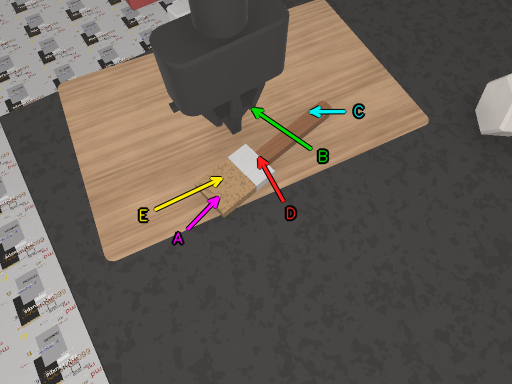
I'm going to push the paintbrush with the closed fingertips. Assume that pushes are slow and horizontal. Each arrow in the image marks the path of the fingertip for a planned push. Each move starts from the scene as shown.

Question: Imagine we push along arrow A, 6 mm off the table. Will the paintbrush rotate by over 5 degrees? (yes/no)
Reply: no

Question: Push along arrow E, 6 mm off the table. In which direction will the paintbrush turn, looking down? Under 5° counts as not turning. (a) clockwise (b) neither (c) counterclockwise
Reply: b
